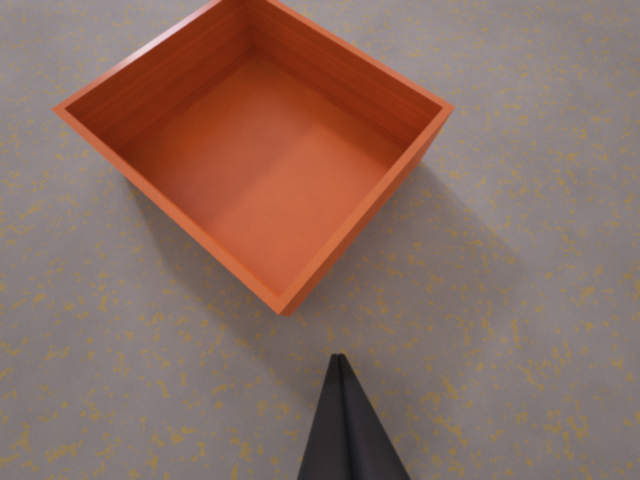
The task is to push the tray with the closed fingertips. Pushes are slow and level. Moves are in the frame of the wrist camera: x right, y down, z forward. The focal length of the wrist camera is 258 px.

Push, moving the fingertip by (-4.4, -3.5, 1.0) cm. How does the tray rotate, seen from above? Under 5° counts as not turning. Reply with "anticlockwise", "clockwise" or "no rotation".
clockwise

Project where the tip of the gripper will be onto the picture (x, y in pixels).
(248, 279)
